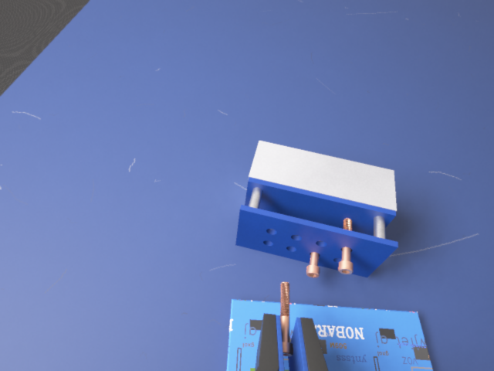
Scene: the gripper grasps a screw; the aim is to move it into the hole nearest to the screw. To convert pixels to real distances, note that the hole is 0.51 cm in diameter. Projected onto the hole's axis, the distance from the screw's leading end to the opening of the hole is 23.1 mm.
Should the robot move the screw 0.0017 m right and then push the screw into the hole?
Not yet. Swing the screw's back end 8° left, pivoting on its tip. Then make that move, and slide it straight in.
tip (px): x=285, y=283
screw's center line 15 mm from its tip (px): x=284, y=320
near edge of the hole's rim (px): x=296, y=234
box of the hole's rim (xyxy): [290, 234, 301, 240]
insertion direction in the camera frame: [0.22, -0.77, 0.60]
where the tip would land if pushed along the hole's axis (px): x=292, y=236
